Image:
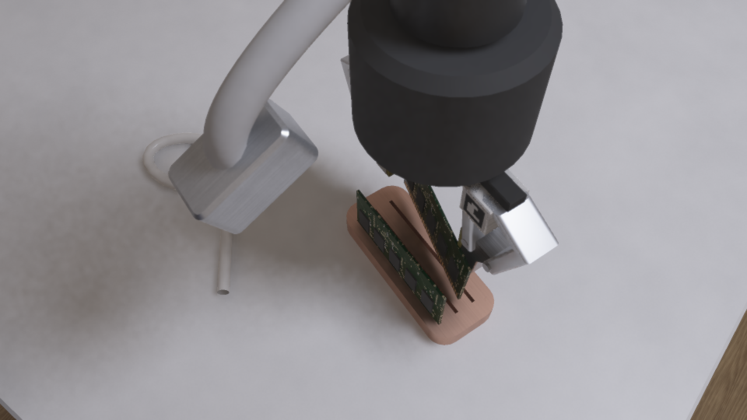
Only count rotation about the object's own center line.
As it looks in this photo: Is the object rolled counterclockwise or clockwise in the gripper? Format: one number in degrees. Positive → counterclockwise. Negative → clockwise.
-14
